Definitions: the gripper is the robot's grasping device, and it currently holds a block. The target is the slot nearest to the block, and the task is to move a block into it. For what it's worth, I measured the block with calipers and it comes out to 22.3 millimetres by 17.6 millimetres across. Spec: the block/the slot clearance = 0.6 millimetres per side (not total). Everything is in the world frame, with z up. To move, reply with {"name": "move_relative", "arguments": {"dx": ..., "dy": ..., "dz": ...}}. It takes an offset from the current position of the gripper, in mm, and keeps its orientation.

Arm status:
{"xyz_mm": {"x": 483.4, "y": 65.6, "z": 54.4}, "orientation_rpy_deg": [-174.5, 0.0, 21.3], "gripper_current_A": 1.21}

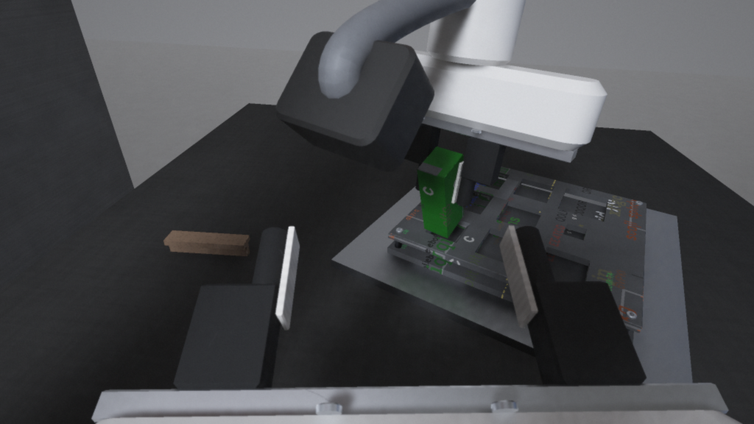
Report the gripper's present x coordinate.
483.4 mm
